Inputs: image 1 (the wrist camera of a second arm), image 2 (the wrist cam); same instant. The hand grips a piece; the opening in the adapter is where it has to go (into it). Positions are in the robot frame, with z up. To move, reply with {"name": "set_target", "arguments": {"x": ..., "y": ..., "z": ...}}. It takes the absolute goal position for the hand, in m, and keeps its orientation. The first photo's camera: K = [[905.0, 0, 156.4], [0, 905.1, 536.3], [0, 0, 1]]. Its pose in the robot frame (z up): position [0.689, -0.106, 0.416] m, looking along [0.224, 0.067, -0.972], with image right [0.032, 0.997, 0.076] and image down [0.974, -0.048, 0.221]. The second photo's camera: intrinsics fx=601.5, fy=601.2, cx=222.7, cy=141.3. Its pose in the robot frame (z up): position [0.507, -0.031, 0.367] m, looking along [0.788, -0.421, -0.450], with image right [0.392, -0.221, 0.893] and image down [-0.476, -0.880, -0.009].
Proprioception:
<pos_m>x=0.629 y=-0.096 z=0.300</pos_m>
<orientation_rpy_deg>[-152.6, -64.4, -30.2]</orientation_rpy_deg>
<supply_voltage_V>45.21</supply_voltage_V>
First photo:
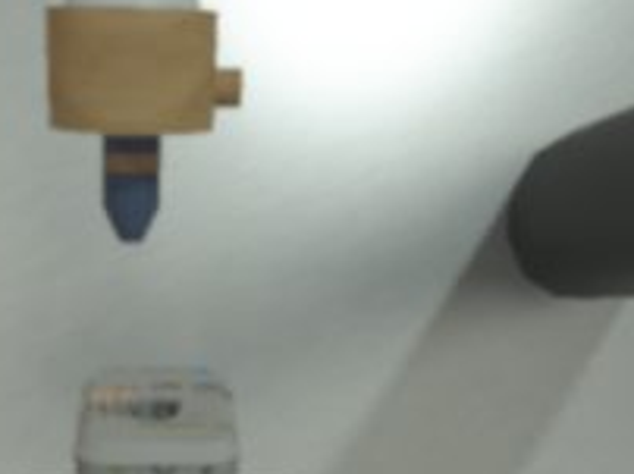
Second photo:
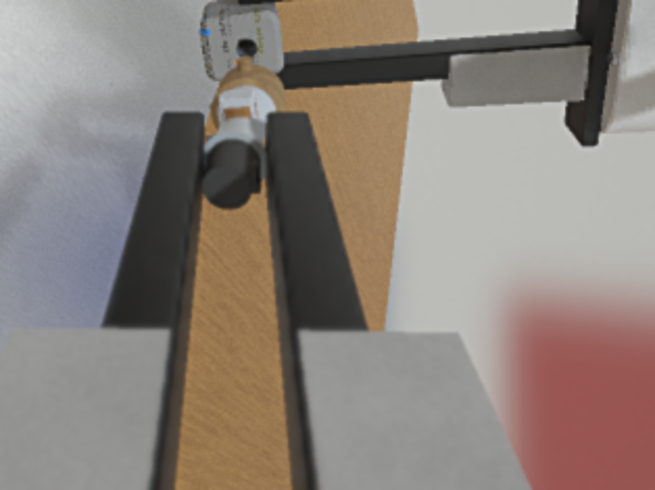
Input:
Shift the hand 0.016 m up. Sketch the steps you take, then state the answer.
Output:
Now at x=0.629 y=-0.096 z=0.300
Move by x=0.000 y=0.000 z=0.016
x: 0.629 + 0.000 = 0.629
y: -0.096 + 0.000 = -0.096
z: 0.300 + 0.016 = 0.316
So: {"name": "set_target", "arguments": {"x": 0.629, "y": -0.096, "z": 0.316}}
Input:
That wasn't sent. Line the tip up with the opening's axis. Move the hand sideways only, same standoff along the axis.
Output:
{"name": "set_target", "arguments": {"x": 0.628, "y": -0.093, "z": 0.298}}
